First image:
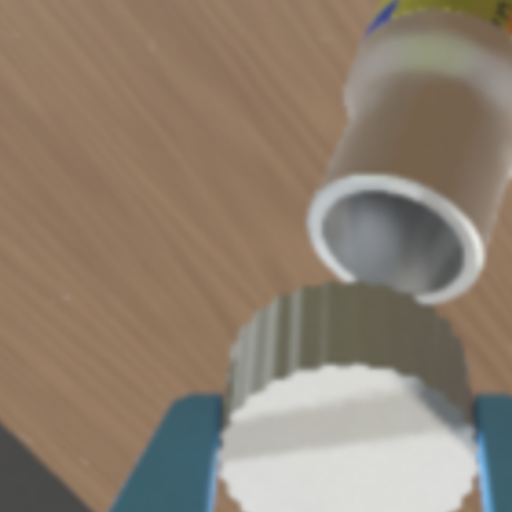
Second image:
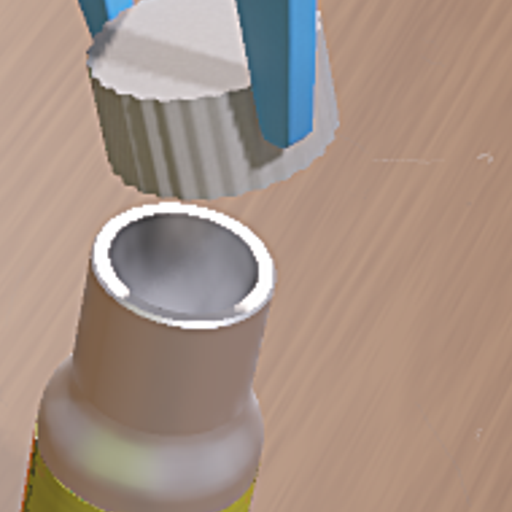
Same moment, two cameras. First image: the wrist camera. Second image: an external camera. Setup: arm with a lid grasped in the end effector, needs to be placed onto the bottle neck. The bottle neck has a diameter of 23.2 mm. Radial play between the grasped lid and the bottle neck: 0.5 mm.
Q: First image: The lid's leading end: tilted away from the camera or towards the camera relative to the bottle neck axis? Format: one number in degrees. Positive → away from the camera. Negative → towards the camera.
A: 15

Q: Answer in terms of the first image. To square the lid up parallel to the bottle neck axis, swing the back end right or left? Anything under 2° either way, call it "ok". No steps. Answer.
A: left

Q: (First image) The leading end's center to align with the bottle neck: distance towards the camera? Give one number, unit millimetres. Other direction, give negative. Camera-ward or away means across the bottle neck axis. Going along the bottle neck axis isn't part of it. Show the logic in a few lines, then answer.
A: The first image: leading end at [348, 373], bottle neck at [392, 244]
The second image: leading end at [222, 136], bottle neck at [183, 262]
Let g be the gap along the axis, d the offset away from the first image's camera, and s the offset to the right in the first image
s ≈ 0.5 mm
In the first image it looks 16.0 mm out along the axis: 0.75 g + 0.66 d = 16.0
In the second image it looks 1.6 mm across the axis (right is positive): 0.86 d - 0.5 s = 1.6
Solving: g = 19.4 mm, d = 2.2 mm
Answer: 2.2
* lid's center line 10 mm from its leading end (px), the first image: [348, 436]
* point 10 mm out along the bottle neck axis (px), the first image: [370, 302]
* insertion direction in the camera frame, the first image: [0.30, -0.65, 0.70]
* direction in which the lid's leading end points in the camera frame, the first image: [0.01, -0.53, 0.85]
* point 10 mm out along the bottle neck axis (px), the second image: [196, 200]
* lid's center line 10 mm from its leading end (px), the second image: [208, 65]
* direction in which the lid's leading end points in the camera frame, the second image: [0.23, 0.83, 0.51]
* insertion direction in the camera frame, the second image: [-0.08, 0.75, 0.65]
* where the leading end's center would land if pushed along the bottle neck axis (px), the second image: [197, 256]
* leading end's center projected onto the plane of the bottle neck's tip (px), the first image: [392, 256]
